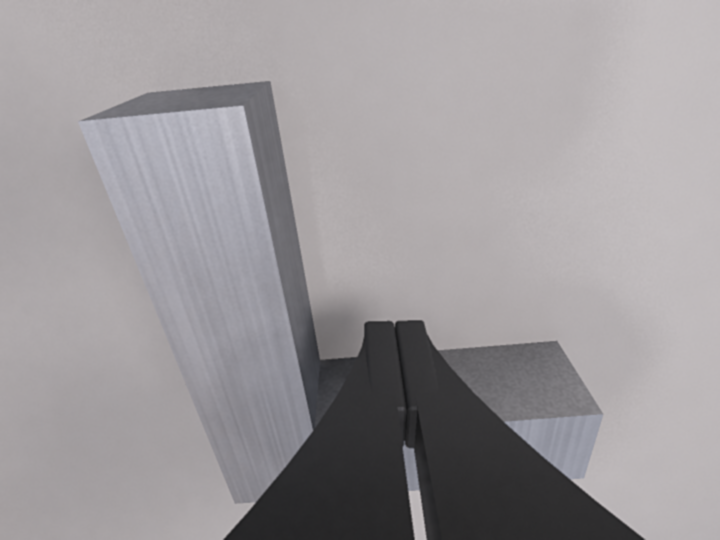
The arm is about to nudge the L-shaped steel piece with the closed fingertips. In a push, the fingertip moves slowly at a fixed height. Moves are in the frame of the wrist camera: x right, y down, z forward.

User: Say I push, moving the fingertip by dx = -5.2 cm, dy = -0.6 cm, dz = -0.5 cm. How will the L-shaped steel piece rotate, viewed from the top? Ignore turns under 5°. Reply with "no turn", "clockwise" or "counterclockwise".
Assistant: counterclockwise

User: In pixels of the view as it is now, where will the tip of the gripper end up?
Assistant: (189, 319)

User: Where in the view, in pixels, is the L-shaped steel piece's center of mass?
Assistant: (337, 364)

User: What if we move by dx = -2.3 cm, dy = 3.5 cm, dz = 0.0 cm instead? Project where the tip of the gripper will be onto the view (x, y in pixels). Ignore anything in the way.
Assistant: (306, 473)

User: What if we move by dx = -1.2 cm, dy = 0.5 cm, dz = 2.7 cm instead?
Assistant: (350, 340)
